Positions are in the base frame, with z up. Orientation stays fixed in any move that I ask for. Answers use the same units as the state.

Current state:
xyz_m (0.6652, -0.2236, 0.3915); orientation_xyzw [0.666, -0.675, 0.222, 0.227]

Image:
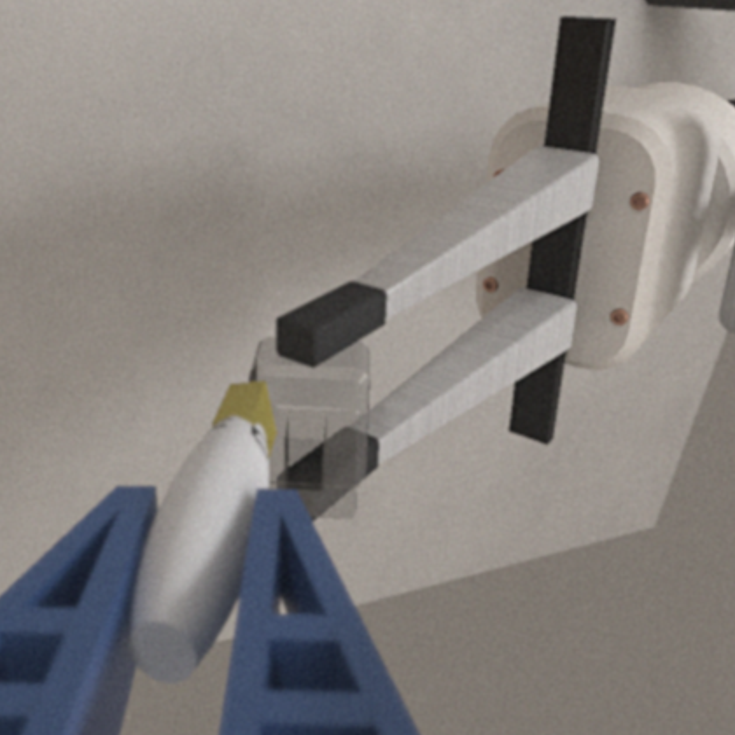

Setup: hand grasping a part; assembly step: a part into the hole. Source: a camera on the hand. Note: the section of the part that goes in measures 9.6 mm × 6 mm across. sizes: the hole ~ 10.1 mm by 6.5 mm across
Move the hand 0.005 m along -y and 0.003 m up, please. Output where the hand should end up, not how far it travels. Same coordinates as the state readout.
(0.6652, -0.2286, 0.3945)
